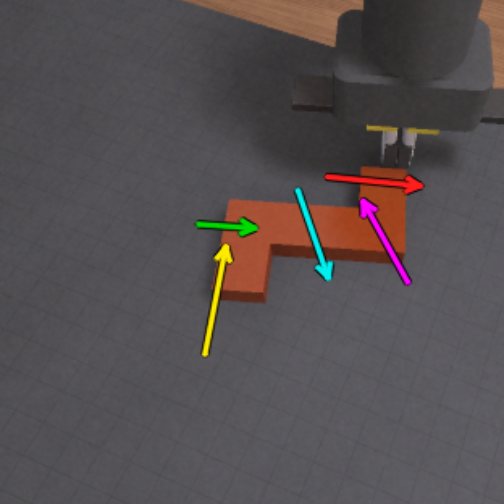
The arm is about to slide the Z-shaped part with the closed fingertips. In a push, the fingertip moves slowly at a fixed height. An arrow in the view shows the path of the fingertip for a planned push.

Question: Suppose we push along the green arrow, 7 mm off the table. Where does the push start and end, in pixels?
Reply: From (198, 224) to (254, 228)

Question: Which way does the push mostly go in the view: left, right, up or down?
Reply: right

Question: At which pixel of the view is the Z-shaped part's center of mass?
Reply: (315, 231)

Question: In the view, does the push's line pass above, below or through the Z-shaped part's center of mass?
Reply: Through it

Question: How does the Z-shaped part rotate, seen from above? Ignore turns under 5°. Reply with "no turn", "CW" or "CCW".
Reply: no turn
